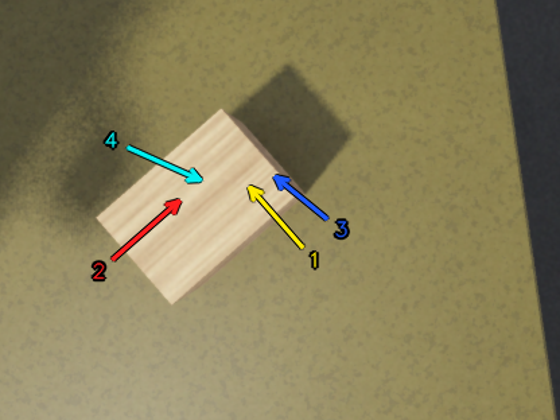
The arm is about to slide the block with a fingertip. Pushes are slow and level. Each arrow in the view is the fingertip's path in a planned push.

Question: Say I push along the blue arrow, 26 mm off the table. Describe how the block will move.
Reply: It slides, and turns counterclockwise by about 15° (seen from above).
